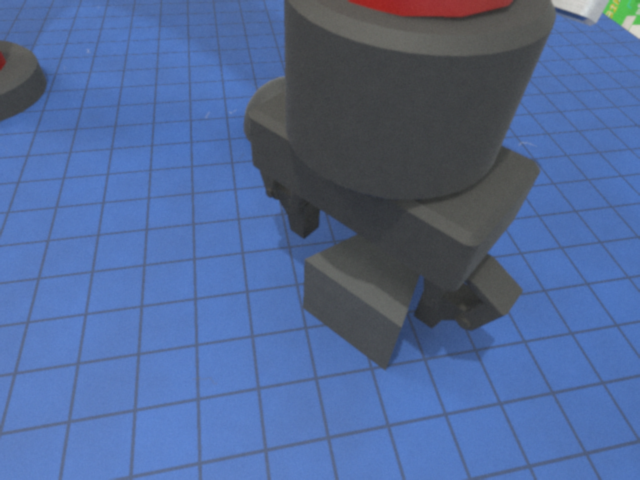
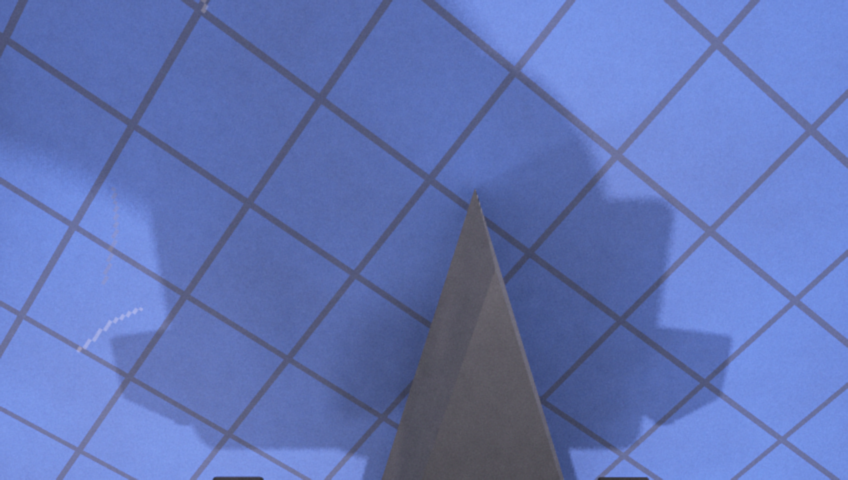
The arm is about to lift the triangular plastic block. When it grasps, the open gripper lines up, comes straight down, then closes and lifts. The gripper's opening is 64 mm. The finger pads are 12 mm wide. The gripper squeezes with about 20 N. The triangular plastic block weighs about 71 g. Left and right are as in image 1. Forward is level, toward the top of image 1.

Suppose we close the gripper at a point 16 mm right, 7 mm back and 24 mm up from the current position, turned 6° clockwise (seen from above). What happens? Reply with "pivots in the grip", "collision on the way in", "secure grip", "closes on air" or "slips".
closes on air
